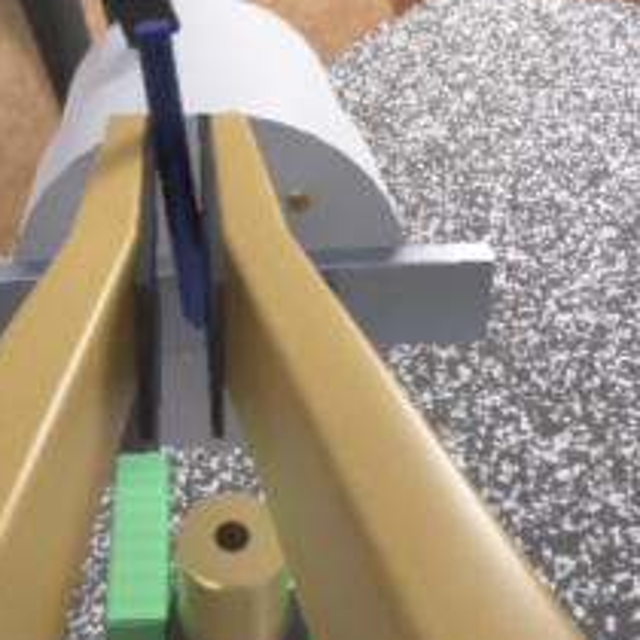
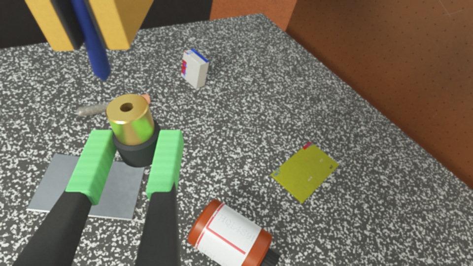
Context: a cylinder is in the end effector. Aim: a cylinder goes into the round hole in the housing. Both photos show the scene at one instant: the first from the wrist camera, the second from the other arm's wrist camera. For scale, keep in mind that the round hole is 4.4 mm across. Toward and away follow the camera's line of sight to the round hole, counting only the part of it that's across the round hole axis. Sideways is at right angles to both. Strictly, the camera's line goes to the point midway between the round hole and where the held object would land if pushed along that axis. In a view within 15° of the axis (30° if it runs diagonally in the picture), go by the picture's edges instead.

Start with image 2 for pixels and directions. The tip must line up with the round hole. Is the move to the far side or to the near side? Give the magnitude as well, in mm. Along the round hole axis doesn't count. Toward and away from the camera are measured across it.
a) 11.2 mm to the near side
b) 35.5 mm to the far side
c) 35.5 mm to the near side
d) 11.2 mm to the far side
d
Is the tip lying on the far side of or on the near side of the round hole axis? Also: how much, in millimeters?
Near side, 11.2 mm
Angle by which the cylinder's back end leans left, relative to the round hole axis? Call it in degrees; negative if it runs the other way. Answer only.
-5.2
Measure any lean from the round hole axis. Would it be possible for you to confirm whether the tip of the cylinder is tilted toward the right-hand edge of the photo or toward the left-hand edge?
It is tilted toward the left-hand edge.
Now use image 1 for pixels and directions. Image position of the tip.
[200, 327]
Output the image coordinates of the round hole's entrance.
[232, 536]
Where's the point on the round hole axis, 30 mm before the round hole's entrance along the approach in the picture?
[226, 321]
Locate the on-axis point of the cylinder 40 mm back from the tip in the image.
[151, 25]
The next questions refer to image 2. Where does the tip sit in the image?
[104, 79]
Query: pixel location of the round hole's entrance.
[126, 107]
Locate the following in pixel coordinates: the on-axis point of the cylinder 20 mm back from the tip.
[82, 1]
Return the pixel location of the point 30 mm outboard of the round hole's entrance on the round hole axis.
[94, 22]
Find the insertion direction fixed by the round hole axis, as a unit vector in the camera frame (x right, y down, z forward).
[0.00, 0.65, 0.76]
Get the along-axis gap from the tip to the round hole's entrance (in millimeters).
21.0 mm
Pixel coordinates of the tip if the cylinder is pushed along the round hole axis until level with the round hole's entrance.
[127, 133]
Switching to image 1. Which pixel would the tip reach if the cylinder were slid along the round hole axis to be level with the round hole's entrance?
[205, 463]
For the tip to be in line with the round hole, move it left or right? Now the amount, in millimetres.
Right, 3.1 mm
